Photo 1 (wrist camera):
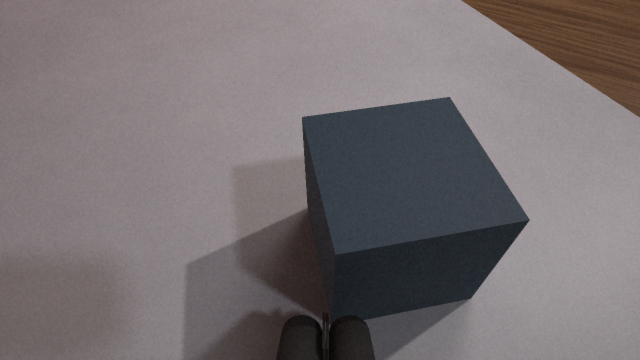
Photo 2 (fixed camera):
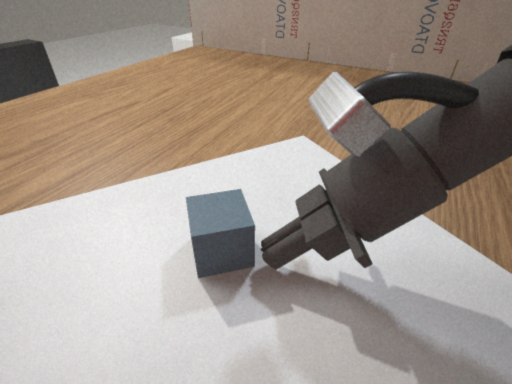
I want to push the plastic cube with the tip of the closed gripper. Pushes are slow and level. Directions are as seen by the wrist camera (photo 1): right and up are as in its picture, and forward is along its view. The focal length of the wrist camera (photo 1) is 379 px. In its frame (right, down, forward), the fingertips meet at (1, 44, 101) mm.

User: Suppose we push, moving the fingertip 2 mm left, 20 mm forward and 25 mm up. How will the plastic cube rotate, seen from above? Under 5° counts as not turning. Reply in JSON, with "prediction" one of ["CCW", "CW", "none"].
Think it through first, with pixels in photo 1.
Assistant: The push goes from (325, 345) to (317, 241).
In photo 1, it goes mostly up.
The center of mass is at (390, 212). Projected to the push's height, it's at (387, 225).
The push's line passes left of the center of mass.
Pushing up, left of the center of mass, turns it clockwise.
Answer: {"prediction": "CW"}
